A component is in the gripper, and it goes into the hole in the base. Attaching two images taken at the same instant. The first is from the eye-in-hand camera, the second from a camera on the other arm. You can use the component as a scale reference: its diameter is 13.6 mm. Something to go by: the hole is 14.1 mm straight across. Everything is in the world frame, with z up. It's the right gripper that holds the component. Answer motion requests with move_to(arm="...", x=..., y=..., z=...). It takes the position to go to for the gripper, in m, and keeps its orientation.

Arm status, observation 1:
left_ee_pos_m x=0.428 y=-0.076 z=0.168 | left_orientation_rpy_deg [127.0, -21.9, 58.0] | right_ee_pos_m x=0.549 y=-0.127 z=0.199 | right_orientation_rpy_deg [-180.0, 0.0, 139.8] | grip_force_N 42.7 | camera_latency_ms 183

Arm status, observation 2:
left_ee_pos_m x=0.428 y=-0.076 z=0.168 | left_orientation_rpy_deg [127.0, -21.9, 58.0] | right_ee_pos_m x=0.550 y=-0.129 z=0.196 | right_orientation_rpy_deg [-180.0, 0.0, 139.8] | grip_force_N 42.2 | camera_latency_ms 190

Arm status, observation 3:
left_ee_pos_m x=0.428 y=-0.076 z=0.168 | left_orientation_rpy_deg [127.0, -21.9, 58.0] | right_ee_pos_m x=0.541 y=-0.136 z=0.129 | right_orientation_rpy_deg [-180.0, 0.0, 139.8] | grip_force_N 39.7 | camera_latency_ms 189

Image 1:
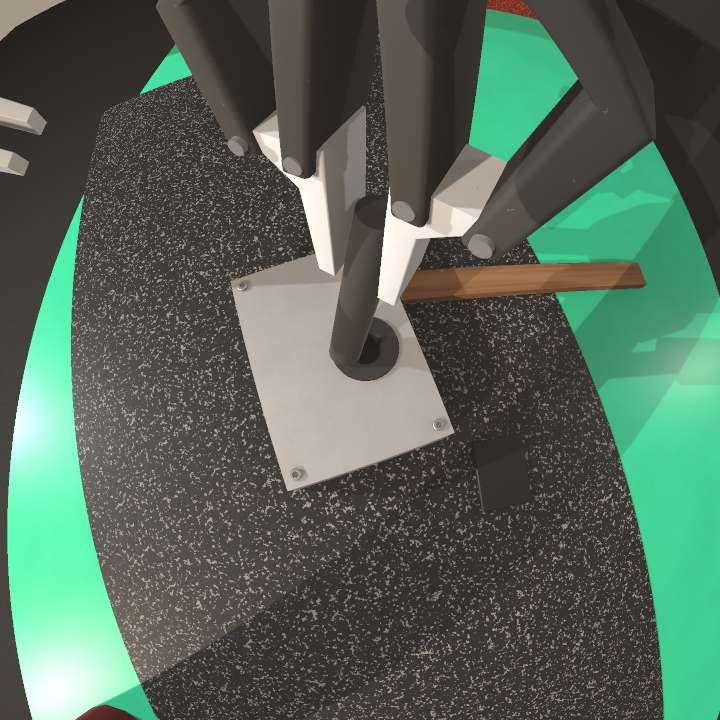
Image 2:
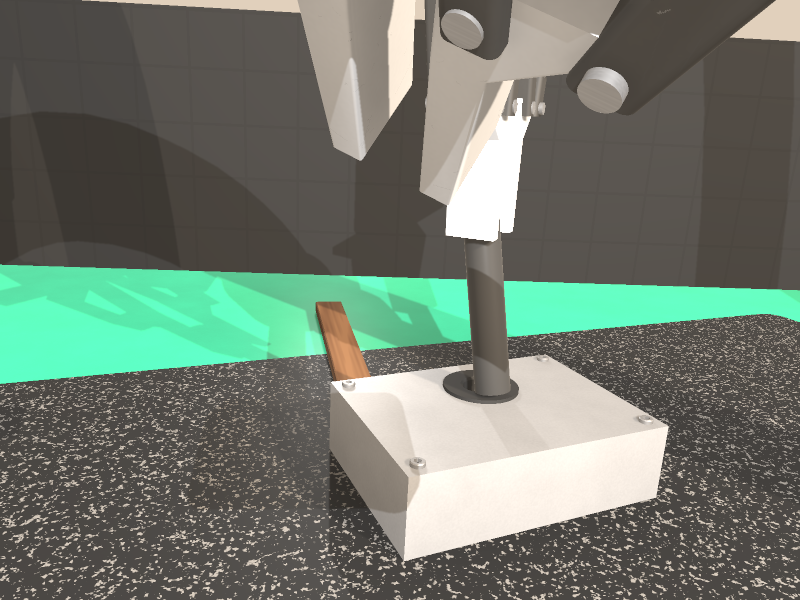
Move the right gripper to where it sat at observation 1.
move_to(arm="right", x=0.549, y=-0.127, z=0.199)
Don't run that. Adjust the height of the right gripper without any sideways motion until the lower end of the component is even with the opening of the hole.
move_to(arm="right", x=0.541, y=-0.136, z=0.128)
